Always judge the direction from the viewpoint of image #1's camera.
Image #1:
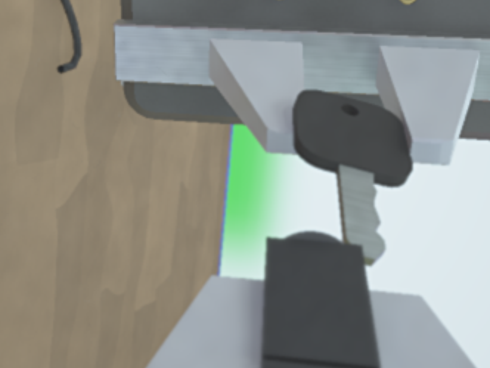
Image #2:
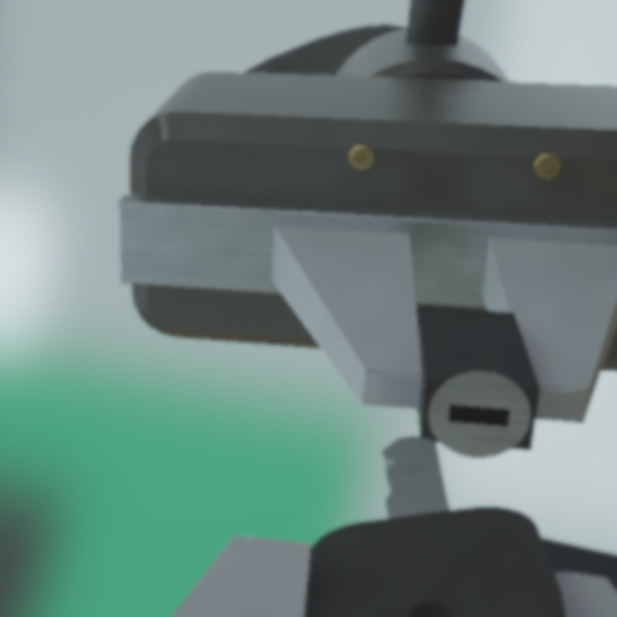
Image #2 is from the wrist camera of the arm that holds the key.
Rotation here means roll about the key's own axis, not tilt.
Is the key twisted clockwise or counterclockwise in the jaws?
Clockwise
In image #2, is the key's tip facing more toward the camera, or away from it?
Away
